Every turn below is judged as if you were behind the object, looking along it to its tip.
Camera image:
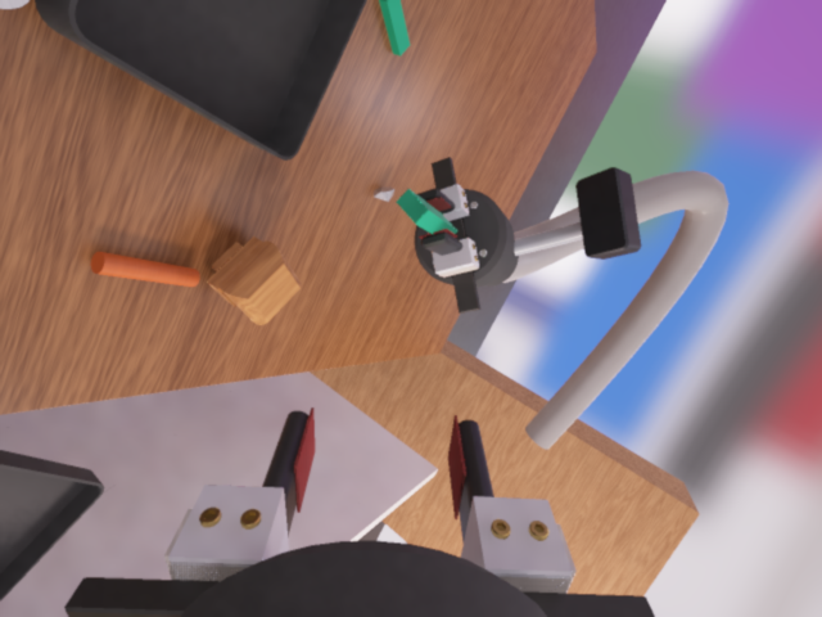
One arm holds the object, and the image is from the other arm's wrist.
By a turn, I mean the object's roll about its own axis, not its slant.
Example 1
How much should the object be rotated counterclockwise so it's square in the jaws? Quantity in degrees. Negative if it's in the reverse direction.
31
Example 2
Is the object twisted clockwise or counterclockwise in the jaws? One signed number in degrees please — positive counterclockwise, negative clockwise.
-31
